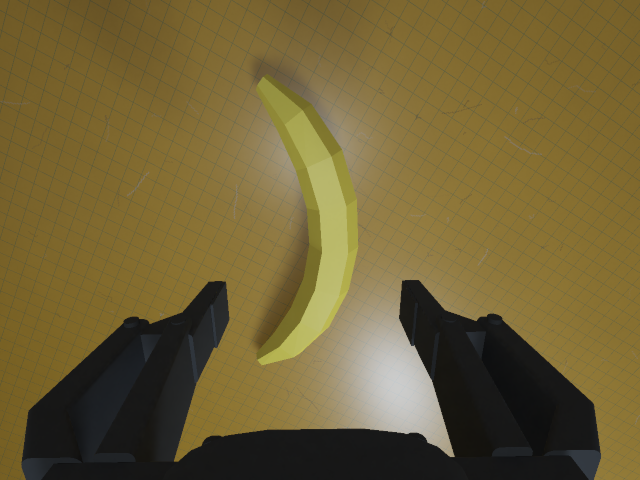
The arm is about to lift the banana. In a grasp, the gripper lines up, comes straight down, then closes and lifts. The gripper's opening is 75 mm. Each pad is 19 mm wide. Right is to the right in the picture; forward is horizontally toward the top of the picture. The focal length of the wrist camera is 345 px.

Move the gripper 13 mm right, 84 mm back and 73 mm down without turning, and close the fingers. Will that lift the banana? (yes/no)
no
